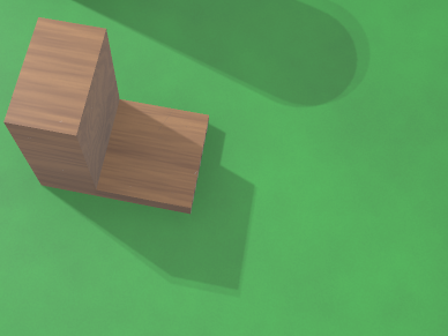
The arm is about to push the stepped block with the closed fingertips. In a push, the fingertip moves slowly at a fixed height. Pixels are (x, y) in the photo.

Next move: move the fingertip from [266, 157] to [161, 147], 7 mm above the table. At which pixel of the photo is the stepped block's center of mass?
[86, 121]

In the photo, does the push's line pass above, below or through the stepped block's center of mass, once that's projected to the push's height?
Through it

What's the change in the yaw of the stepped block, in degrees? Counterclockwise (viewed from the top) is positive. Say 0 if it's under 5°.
0
